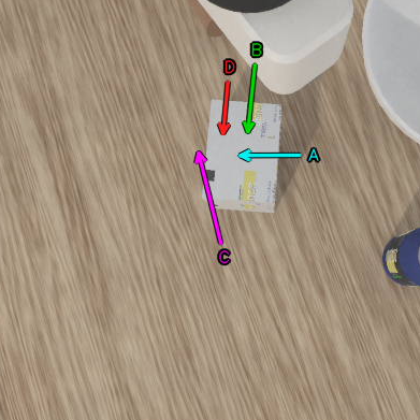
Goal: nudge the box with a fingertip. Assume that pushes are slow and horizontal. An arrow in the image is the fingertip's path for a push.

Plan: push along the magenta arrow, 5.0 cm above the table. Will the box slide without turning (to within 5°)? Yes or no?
No

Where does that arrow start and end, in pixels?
From (220, 242) to (198, 152)
